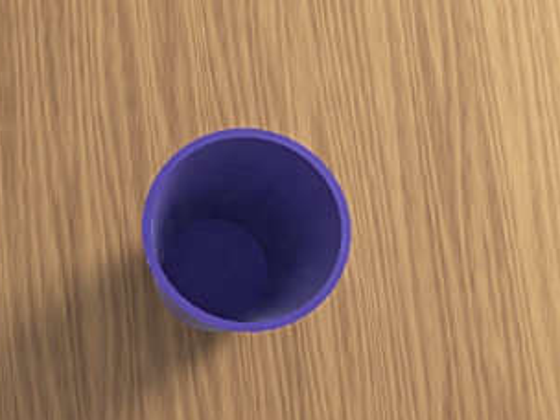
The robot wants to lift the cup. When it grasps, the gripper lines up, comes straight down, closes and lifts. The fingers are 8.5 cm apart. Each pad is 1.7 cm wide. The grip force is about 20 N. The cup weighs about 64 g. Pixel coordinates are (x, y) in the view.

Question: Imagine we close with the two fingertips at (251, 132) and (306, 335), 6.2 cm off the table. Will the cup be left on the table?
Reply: No.
